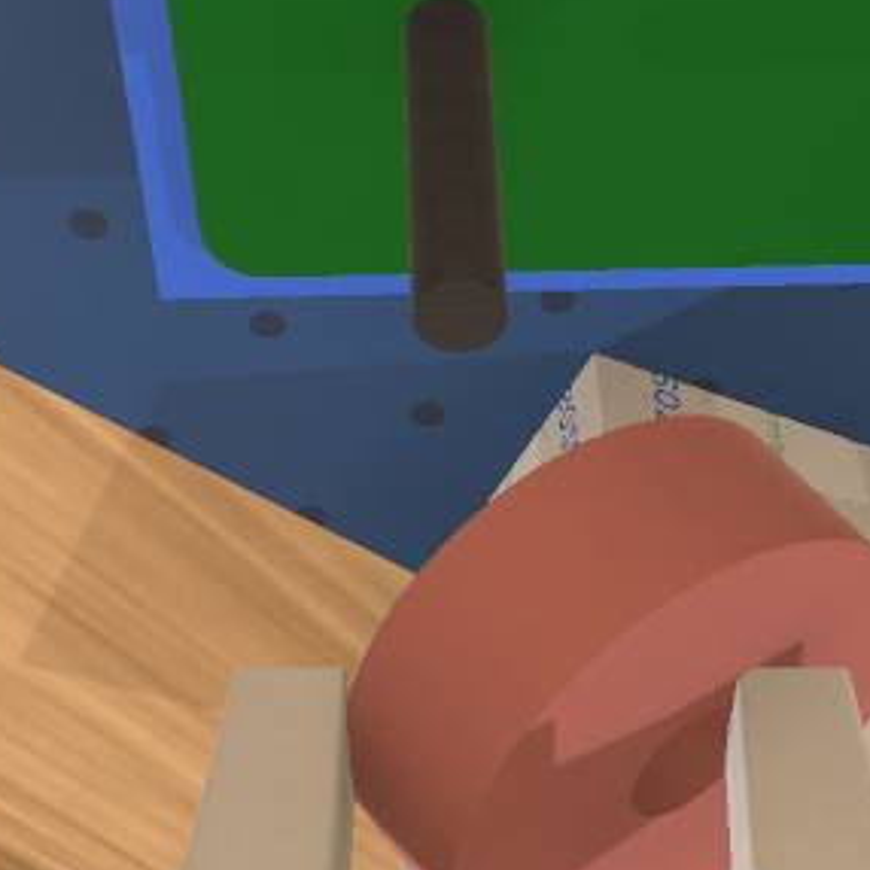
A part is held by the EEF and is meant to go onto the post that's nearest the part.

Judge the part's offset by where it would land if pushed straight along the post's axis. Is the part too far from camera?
No
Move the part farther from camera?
Yes
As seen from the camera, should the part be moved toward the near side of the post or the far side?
far
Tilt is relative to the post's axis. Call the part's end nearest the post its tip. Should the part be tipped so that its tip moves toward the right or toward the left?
Its tip should move toward the right.
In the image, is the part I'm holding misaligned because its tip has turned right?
No
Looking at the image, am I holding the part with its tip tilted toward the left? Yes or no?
Yes
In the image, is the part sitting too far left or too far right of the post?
Right
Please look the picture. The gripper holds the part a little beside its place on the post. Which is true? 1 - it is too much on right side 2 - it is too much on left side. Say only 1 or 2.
1
